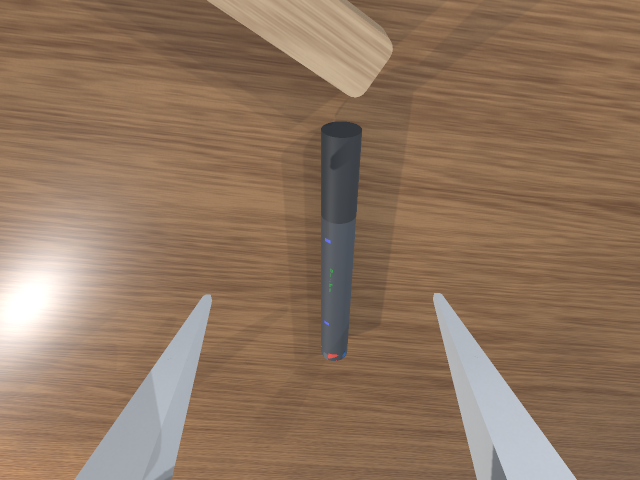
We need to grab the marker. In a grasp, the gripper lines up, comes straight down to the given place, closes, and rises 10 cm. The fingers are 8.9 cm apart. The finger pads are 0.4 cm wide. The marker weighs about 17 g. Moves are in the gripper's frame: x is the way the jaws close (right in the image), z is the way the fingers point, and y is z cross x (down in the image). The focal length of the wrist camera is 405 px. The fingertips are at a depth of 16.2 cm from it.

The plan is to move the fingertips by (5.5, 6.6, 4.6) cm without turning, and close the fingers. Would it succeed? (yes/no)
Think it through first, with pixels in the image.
Open fingertips: (339, 318) and (491, 317)
Their height above the table: 0.1 cm
Way in: a finger hits the marker at (337, 336).
Answer: no

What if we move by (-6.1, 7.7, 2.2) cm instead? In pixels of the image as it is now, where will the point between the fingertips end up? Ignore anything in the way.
(214, 364)

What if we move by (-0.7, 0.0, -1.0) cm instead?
(305, 315)

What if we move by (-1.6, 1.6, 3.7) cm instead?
(288, 266)
